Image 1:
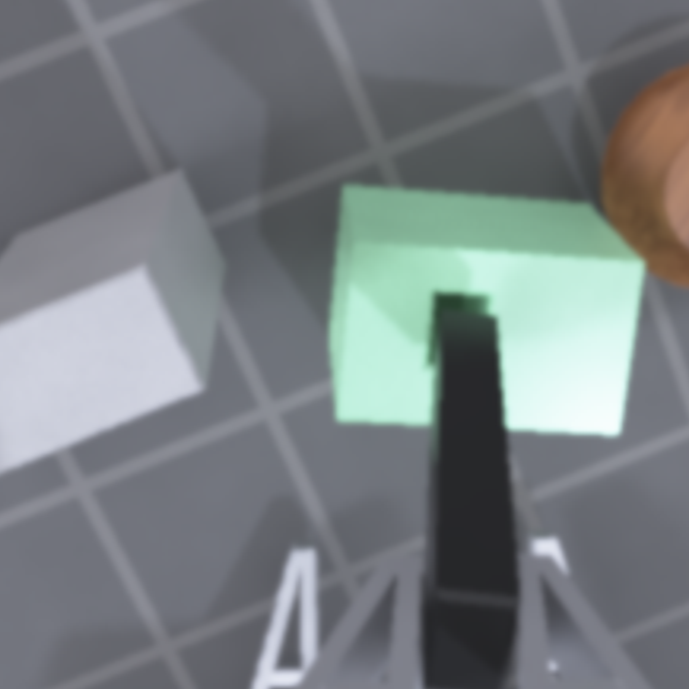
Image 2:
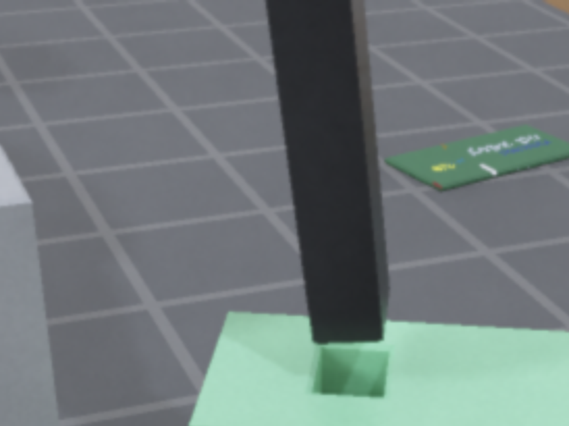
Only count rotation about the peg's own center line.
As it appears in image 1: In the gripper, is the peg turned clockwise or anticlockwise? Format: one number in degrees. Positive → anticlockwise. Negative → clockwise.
-8
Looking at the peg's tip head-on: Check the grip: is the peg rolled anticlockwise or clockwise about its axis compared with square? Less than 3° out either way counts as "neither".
anticlockwise
